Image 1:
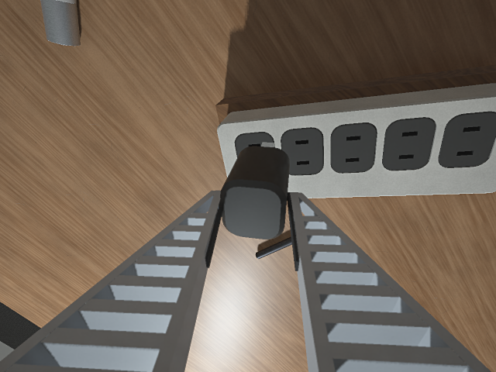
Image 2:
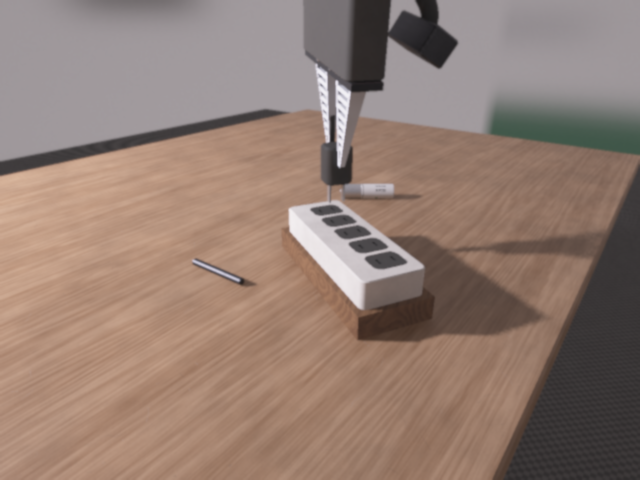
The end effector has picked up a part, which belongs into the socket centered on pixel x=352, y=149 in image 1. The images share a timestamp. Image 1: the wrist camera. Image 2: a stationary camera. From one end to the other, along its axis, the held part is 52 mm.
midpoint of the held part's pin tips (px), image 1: (268, 154)
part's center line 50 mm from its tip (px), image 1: (252, 210)
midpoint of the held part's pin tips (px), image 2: (336, 201)
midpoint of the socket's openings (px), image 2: (352, 232)
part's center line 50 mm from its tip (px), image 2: (336, 147)
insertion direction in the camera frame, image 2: [0.00, 0.89, 0.45]
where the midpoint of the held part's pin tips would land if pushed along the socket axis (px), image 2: (335, 212)
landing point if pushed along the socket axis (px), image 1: (270, 146)
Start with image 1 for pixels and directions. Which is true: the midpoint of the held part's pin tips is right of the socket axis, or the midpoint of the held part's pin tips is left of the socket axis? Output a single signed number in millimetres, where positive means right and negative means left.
-44.4
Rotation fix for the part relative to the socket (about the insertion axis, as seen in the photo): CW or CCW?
CCW
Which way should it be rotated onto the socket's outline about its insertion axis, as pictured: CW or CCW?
CCW
